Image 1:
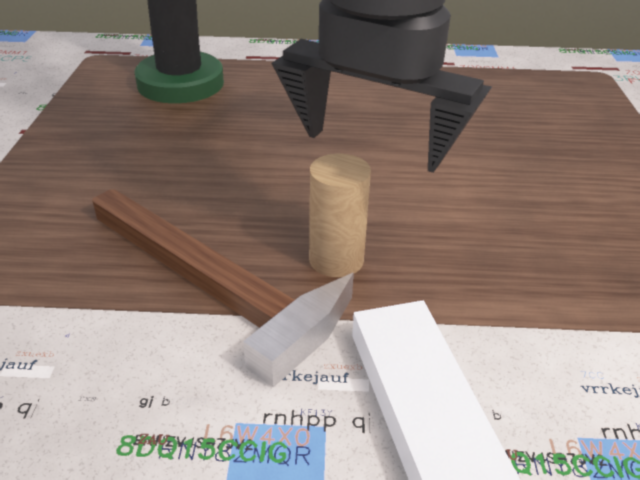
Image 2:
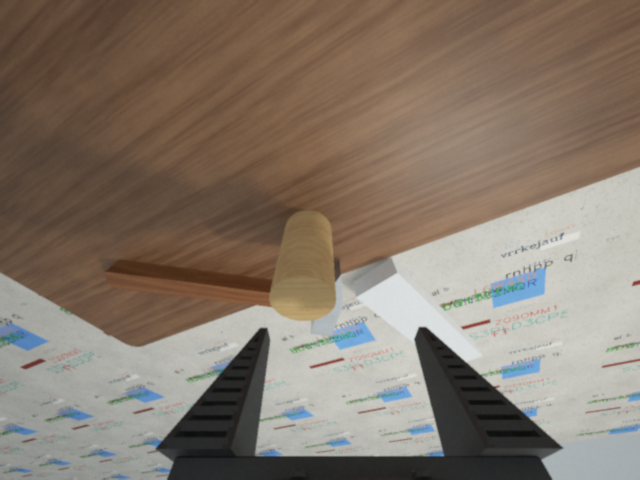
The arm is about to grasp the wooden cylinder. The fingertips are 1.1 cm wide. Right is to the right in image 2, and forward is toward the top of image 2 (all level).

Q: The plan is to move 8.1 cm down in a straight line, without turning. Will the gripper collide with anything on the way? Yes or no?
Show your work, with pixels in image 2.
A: Path of the gripper's tip: [342, 333] to [334, 242]
Height above the table: 9.7 cm to 1.6 cm
After 2.2 cm, a finger hits the wooden cylinder at [269, 300].
Answer: Yes
